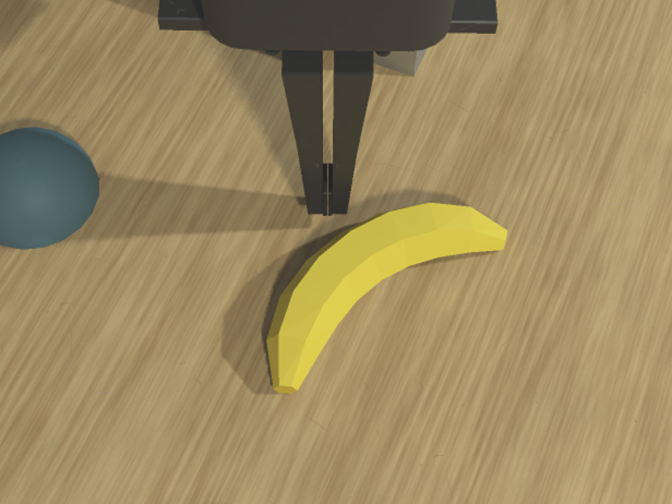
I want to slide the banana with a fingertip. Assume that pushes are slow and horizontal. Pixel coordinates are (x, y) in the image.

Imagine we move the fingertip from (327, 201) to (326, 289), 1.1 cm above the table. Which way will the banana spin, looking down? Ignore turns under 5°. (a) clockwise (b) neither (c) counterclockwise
c
